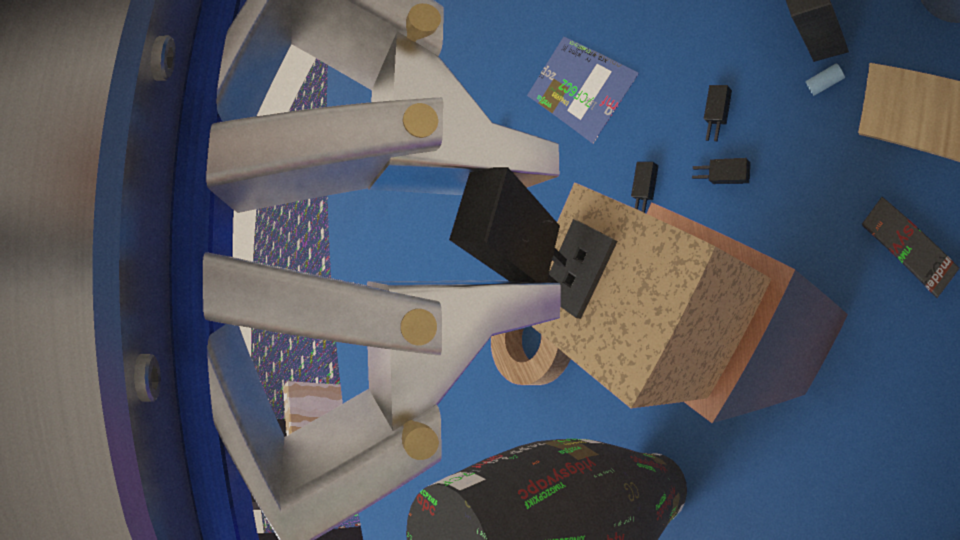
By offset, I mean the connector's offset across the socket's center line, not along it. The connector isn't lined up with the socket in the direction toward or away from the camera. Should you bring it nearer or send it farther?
Nearer

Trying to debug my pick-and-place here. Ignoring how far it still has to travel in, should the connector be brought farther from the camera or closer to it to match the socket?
Closer

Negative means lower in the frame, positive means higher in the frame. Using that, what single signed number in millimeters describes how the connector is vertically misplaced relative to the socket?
-2.2 mm

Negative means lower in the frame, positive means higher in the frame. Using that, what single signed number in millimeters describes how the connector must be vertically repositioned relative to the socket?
+2.2 mm

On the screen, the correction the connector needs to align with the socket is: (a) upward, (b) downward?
(a) upward

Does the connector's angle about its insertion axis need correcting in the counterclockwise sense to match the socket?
No.

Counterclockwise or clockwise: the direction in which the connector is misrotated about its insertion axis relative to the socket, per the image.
counterclockwise

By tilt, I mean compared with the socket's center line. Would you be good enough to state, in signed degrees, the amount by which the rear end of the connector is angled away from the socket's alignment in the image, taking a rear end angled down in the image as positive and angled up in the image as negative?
-13°

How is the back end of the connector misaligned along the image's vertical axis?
Tilted up

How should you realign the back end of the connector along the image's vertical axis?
Tilt it down

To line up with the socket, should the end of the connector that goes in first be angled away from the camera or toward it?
toward

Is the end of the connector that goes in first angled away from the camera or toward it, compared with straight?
away

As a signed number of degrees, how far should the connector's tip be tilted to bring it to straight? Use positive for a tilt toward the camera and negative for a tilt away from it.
+17°
